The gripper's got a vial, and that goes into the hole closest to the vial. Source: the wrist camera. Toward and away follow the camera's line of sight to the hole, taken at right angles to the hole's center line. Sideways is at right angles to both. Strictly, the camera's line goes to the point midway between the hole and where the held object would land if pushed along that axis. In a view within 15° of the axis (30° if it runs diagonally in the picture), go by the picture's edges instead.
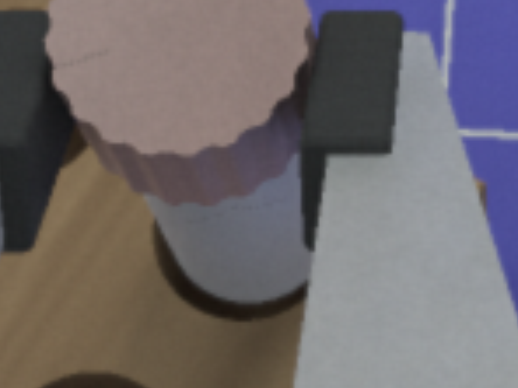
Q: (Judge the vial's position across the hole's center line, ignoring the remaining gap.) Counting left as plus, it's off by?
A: -0.8 mm
